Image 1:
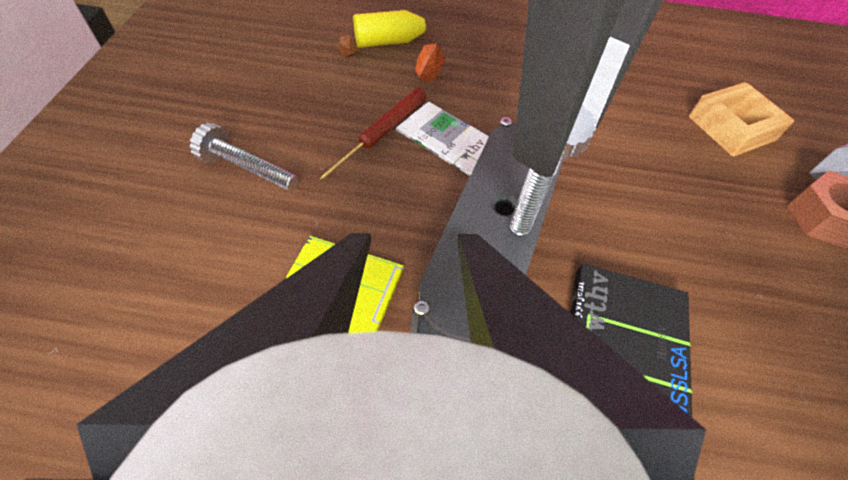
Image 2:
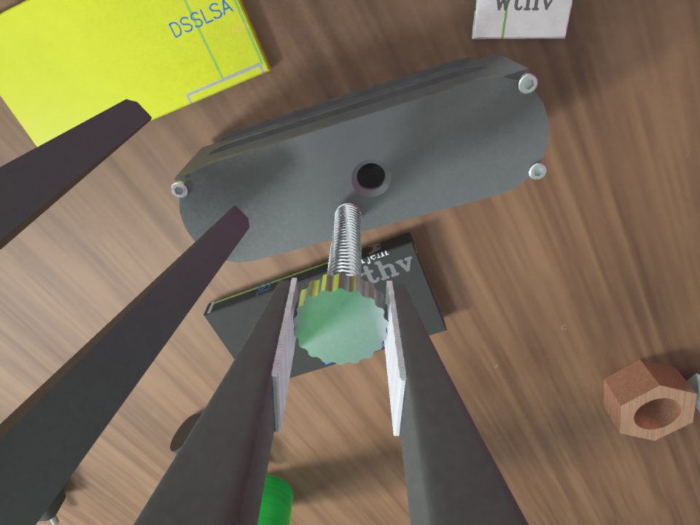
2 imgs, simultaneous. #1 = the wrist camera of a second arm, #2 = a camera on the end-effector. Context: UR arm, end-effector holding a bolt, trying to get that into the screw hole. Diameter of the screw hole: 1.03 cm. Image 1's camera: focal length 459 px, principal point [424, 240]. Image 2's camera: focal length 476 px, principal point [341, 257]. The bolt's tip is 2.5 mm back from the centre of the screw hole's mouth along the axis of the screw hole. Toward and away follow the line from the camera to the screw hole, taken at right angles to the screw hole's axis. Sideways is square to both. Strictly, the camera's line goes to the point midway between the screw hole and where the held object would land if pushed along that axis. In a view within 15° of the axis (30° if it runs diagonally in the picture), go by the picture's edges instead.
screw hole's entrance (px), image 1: [505, 205]
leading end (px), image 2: [348, 214]
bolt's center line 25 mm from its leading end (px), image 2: [346, 247]
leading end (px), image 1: [520, 226]
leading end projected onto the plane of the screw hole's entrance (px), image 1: [518, 230]
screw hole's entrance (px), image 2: [371, 178]
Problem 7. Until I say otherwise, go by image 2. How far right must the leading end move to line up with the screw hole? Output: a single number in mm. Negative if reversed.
9
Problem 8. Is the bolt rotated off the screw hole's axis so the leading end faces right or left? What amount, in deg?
1° right
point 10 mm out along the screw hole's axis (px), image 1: [509, 192]
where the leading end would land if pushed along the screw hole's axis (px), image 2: [348, 211]
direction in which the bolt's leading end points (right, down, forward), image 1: [-0.04, 0.54, 0.84]
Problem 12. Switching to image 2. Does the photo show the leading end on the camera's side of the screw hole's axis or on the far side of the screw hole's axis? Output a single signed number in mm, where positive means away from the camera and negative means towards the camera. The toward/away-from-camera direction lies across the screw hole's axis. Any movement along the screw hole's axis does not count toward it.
13
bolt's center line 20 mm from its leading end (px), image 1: [530, 200]
